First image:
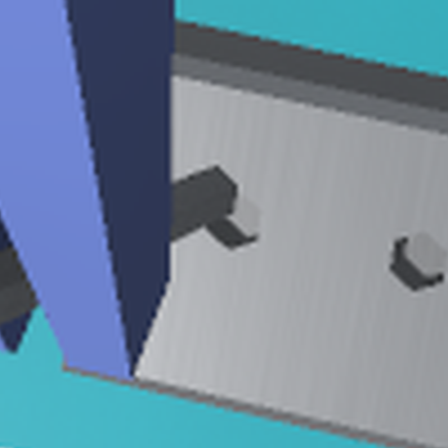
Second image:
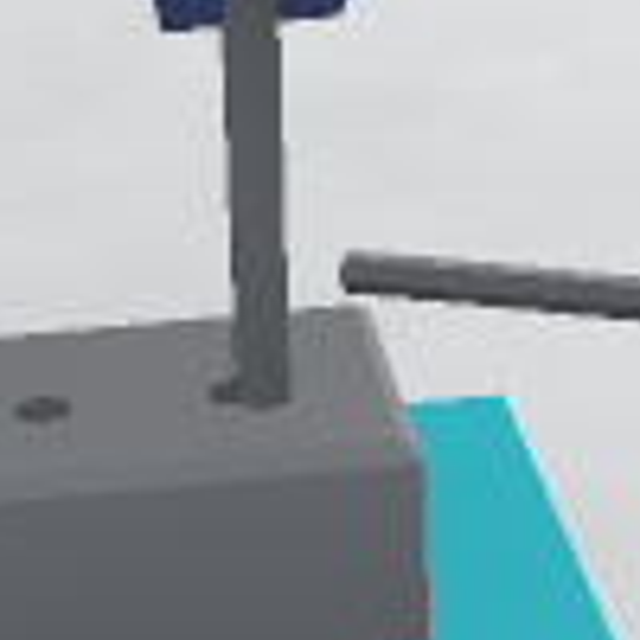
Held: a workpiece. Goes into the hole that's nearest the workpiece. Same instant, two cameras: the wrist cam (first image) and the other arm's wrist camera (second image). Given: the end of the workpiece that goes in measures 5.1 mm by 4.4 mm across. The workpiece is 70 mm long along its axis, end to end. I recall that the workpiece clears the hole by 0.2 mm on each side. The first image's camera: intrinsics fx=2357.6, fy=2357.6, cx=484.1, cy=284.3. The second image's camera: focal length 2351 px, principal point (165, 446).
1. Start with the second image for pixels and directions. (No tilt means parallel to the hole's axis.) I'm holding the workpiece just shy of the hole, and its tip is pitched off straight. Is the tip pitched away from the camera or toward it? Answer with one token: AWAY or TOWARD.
AWAY
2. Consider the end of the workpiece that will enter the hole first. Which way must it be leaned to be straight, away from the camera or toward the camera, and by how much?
Toward the camera, 3°
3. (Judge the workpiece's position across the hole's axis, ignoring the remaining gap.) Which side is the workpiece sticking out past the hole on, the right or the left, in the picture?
right
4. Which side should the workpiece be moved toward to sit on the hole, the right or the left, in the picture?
left
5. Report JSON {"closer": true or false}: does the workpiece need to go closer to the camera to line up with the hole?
{"closer": false}
